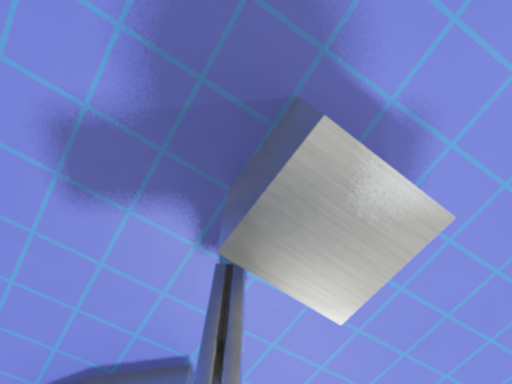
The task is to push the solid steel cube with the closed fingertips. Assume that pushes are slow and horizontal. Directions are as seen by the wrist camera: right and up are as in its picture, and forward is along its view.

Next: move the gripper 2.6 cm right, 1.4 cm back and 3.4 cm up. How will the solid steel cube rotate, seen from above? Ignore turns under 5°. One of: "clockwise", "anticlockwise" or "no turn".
no turn

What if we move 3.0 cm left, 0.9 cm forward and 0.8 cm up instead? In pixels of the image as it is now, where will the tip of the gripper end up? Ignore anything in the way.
(171, 263)

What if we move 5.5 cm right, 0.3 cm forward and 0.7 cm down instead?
(348, 296)
